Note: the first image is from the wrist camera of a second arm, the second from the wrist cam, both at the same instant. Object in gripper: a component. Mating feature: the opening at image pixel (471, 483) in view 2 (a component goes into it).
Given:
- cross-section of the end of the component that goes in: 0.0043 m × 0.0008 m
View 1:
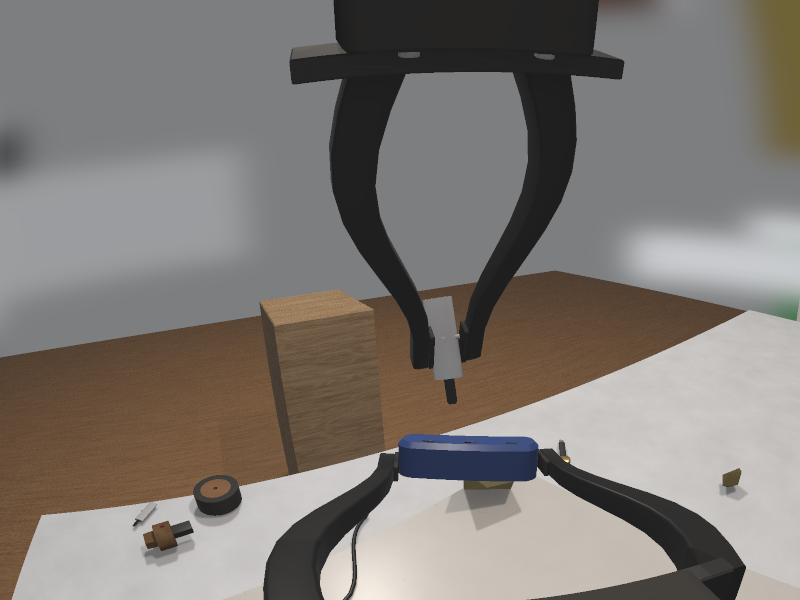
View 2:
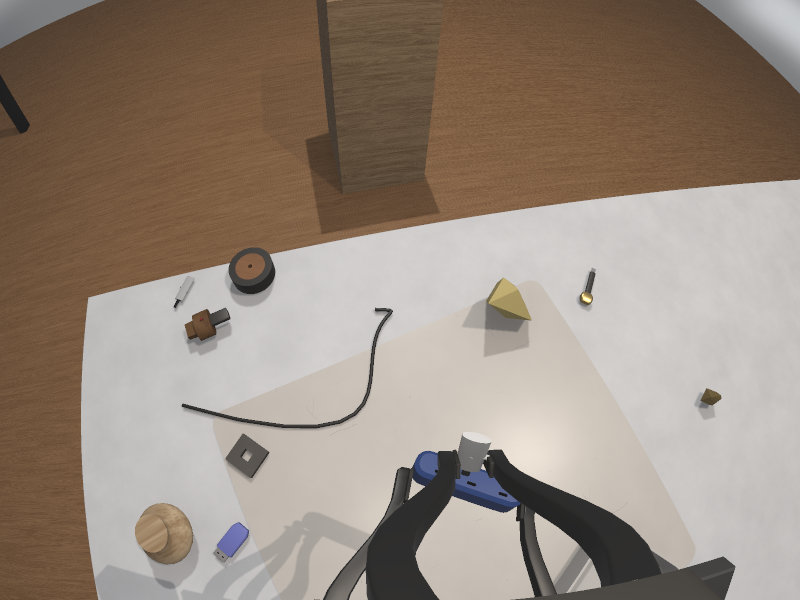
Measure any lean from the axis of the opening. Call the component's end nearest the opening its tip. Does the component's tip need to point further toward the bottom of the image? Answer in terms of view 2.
No
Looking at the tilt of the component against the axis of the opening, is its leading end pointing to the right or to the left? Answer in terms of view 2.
right
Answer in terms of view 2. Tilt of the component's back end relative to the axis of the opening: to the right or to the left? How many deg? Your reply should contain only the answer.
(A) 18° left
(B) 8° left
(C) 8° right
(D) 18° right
B
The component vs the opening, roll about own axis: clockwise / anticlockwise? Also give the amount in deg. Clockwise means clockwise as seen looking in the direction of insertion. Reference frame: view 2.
Can't tell exactly from this view: probably between 25° clockwise and 5° anticlockwise. I'd look again from closer, or from another side.
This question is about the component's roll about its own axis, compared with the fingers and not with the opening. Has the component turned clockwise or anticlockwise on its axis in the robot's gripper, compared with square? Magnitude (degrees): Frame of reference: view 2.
Unclear from this view: probably between 34° clockwise and 3° clockwise. A closer look or another angle would help.
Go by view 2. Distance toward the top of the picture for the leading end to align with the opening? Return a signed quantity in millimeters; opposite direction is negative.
1
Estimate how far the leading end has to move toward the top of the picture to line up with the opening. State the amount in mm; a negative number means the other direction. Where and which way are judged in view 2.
1
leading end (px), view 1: (452, 403)
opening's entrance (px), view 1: (469, 442)
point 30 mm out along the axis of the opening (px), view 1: (471, 373)
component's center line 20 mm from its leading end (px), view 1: (445, 356)
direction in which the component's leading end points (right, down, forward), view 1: [0.15, 0.99, 0.00]
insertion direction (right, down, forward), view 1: [0.01, 1.00, 0.02]
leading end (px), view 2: (464, 475)
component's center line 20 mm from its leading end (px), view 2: (469, 459)
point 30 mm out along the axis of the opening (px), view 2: (488, 466)
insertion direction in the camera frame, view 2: [-0.13, 0.63, 0.77]
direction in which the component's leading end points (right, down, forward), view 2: [0.01, 0.67, 0.74]
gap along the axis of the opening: 18 mm
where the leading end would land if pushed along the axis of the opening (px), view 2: (456, 485)
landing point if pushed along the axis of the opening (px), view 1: (451, 444)
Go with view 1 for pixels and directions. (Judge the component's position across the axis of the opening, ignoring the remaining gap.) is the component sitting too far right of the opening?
no
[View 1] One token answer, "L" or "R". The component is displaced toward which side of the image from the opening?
L
